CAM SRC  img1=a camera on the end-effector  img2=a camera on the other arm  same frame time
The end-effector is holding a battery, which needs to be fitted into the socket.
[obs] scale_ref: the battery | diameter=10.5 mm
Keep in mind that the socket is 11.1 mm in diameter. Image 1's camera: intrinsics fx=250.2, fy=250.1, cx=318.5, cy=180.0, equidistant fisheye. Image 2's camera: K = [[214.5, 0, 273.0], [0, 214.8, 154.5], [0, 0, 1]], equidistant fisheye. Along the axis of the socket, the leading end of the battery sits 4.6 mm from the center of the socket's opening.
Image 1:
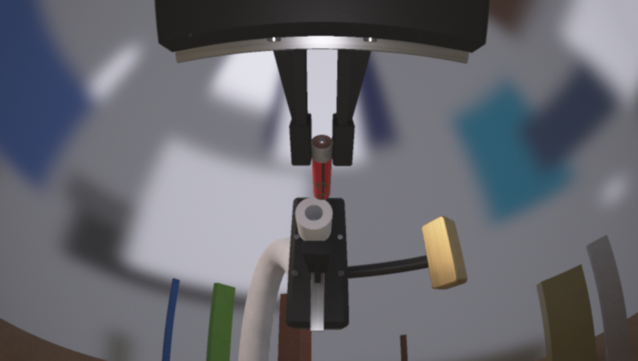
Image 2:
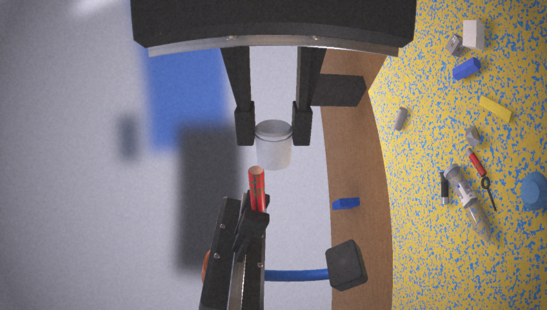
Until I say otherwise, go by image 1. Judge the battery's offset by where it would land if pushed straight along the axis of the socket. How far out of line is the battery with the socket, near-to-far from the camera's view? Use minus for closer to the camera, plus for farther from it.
+11.0 mm
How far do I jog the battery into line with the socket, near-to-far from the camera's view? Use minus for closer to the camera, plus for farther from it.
-11.0 mm
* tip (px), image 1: (321, 193)
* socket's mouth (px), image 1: (313, 212)
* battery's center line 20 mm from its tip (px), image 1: (321, 172)
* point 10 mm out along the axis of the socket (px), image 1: (313, 204)
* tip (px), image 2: (256, 170)
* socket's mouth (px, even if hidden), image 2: (273, 159)
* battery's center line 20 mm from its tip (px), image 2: (257, 192)
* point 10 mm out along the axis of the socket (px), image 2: (273, 172)
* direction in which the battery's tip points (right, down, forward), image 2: [0.00, -0.84, -0.55]
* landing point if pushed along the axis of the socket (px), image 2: (255, 164)
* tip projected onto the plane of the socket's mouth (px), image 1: (321, 197)
